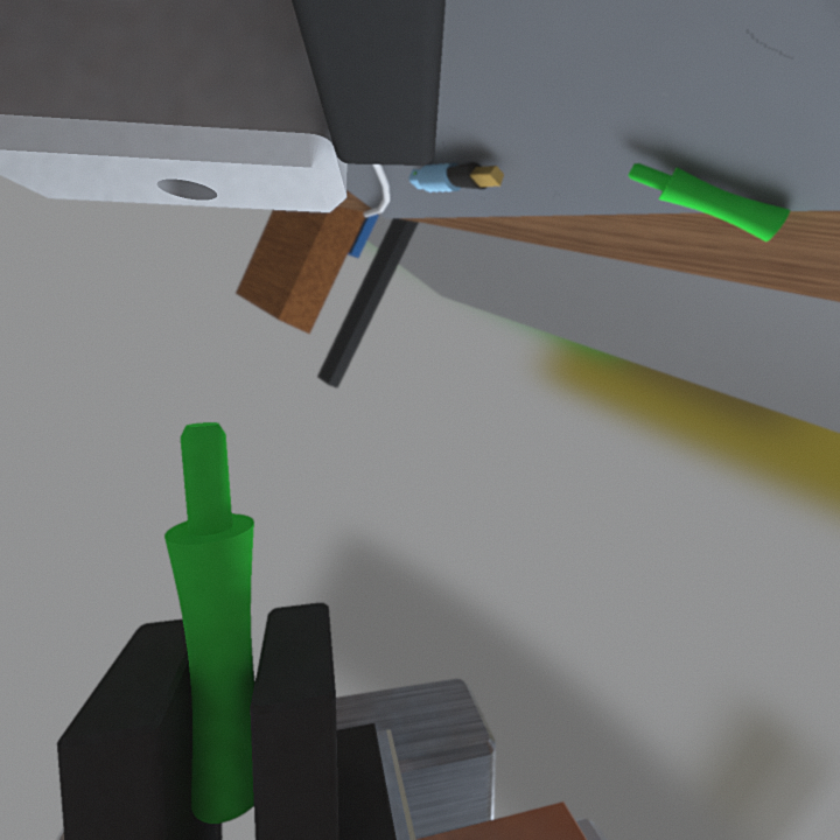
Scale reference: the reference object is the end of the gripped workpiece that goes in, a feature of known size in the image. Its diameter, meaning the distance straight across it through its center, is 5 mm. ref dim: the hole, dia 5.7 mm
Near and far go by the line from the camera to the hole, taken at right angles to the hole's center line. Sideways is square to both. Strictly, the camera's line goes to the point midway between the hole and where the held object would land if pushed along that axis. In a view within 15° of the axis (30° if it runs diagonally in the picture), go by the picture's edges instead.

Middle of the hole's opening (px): [188, 190]
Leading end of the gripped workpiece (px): [202, 424]
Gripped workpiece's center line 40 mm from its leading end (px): [226, 719]
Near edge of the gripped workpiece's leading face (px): [202, 426]
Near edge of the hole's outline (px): [187, 180]
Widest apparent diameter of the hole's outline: 61 px
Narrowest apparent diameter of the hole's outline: 18 px
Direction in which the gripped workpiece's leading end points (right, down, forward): [-0.01, -0.99, -0.14]
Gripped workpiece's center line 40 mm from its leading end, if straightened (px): [213, 722]
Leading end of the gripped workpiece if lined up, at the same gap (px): [196, 428]
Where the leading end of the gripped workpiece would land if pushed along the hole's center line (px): [194, 199]

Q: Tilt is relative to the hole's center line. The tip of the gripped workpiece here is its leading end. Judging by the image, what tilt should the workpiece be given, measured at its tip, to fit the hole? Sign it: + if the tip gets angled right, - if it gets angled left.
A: 2°

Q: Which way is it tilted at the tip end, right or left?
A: left

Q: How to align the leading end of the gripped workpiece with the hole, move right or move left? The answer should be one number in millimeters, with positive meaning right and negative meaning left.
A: -0.6

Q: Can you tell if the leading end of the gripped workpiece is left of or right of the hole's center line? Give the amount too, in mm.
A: Right, 0.6 mm
